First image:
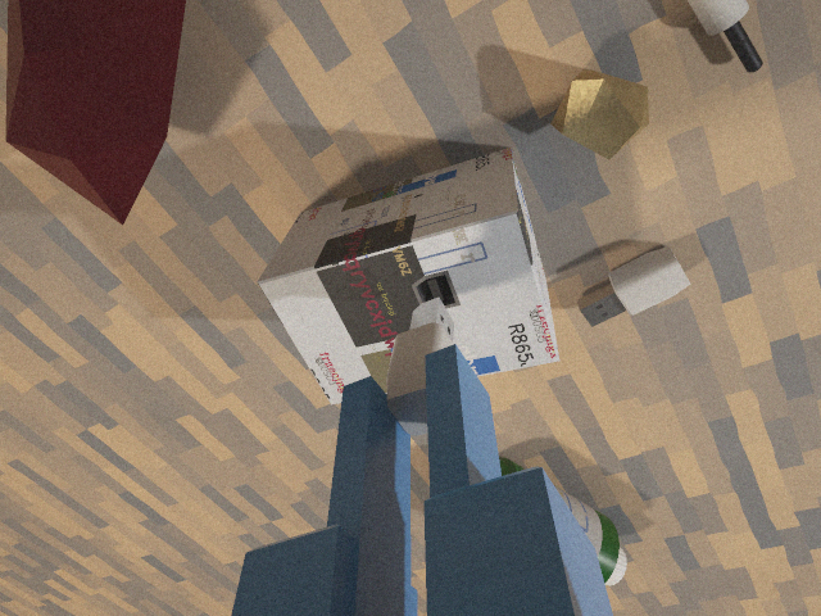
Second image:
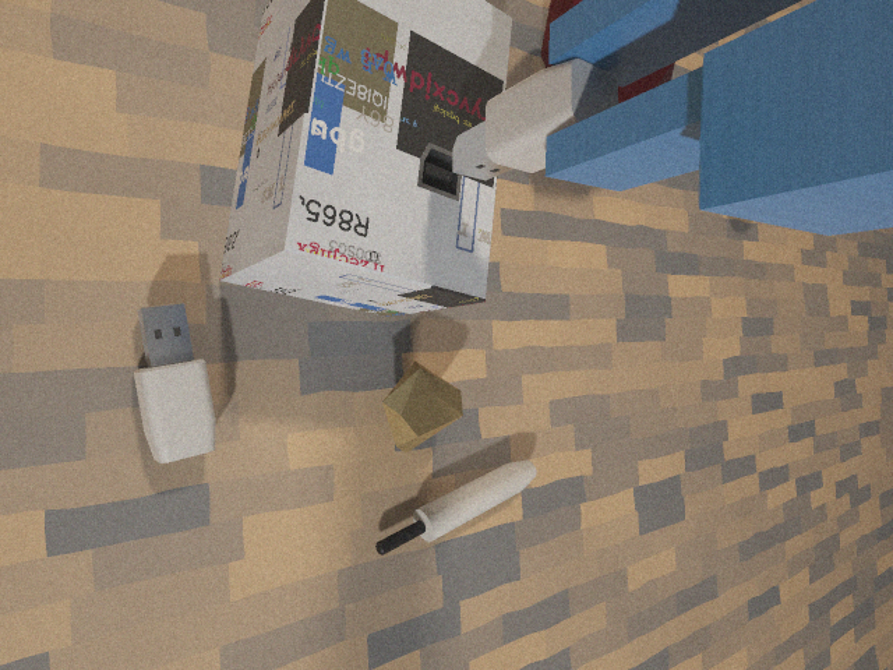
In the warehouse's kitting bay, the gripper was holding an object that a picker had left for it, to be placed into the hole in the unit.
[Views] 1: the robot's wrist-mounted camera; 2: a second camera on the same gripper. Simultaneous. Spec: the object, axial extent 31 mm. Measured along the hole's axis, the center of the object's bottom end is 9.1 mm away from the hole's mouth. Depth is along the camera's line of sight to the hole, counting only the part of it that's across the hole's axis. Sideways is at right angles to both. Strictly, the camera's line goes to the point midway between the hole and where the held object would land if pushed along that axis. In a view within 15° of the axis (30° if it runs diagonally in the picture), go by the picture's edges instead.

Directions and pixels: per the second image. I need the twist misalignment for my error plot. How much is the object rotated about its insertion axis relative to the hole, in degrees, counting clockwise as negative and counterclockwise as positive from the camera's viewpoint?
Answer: 8°

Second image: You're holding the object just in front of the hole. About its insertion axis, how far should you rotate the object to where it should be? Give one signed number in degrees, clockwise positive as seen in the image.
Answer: +8°

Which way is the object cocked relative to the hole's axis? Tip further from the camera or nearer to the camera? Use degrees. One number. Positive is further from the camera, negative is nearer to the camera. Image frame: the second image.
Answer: 0

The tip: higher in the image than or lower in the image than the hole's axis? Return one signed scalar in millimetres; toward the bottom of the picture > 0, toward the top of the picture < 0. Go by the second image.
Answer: 0
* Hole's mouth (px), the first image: (435,292)
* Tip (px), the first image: (432,314)
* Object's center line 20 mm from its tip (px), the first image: (424,373)
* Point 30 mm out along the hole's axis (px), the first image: (424,376)
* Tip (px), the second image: (468,158)
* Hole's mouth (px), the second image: (441,171)
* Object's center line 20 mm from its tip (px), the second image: (543,122)
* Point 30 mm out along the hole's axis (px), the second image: (547,120)
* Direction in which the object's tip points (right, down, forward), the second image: [-0.59, 0.05, 0.81]
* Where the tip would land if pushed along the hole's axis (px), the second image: (440,171)
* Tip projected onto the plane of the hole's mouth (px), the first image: (435,292)

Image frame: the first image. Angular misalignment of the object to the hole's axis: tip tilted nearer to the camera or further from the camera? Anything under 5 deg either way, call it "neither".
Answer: neither
